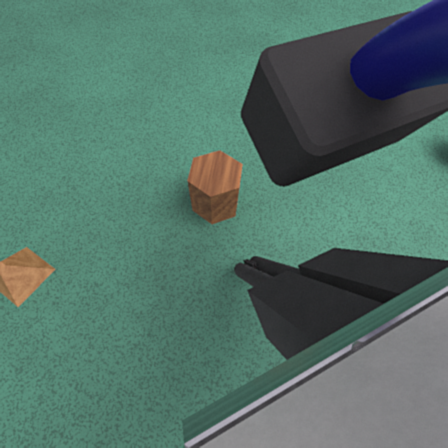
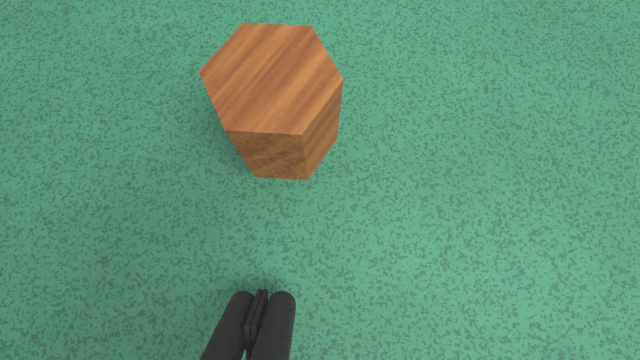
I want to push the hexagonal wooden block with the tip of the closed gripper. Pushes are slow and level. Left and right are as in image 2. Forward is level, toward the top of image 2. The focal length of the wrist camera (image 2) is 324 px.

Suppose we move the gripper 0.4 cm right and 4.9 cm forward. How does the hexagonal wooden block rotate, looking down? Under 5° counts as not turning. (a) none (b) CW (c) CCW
a

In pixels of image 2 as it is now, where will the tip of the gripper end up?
[282, 154]

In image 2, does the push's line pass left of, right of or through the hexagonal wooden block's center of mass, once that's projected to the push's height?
Through it
